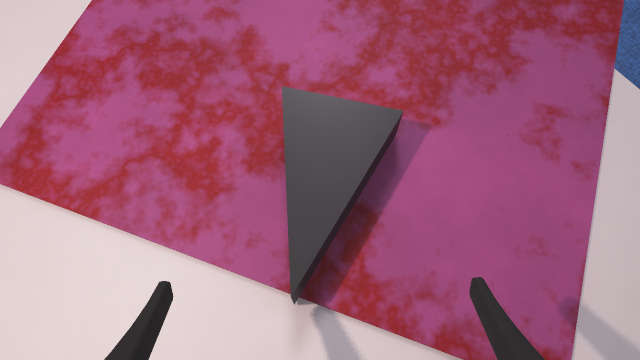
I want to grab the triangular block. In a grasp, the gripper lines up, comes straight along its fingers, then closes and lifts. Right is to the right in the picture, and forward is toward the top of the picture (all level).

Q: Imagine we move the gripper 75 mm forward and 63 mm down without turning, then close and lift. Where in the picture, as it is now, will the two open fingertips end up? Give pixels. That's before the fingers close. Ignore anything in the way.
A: [223, 168] and [418, 166]

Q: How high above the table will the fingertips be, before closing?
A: 17 mm

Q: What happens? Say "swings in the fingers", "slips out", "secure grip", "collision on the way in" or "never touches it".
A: secure grip

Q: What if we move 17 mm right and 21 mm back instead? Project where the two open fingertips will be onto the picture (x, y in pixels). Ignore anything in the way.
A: [212, 349] and [525, 345]

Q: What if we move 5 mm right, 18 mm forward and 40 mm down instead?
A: [214, 262] and [449, 259]
